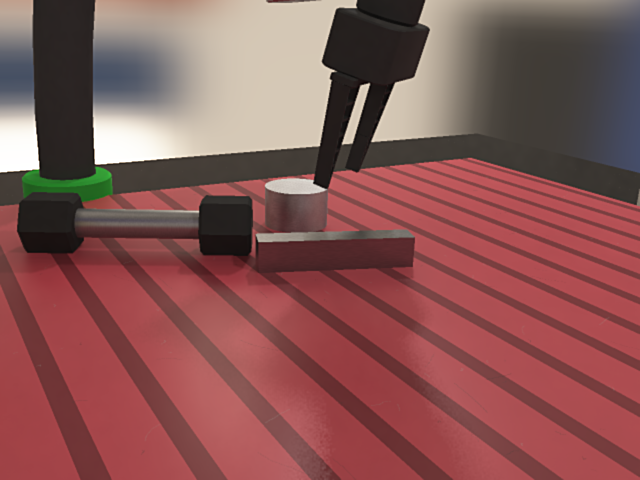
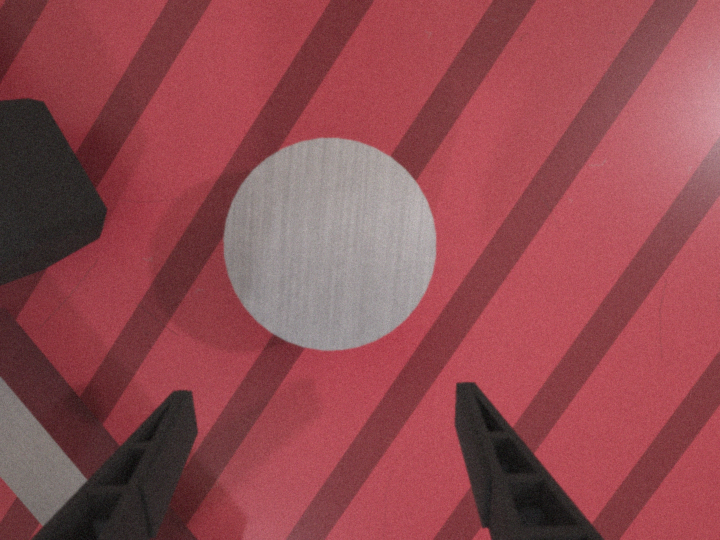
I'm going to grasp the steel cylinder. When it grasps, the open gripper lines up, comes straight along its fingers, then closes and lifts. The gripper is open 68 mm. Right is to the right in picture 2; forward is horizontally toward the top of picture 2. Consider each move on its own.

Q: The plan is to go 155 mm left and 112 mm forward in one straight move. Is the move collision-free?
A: Yes

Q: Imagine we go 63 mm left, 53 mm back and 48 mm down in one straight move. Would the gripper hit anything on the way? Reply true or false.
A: true

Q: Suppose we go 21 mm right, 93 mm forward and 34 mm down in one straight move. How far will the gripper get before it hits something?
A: About 39 mm
